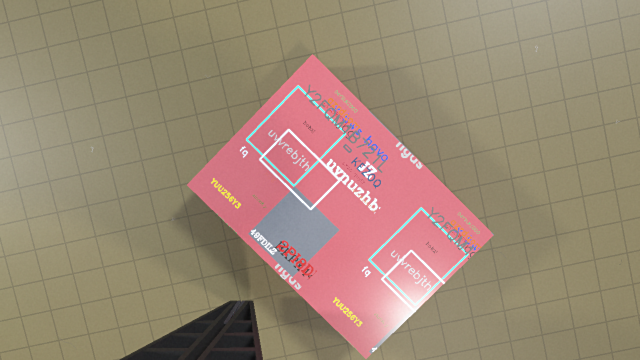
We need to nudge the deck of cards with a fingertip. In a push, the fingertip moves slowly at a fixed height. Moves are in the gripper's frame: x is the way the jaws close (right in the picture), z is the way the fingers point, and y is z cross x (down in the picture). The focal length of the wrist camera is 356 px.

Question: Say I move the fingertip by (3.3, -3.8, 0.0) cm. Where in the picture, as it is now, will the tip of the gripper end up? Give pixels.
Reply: (323, 219)

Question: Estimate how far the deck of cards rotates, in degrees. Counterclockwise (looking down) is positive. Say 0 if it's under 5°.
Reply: 0
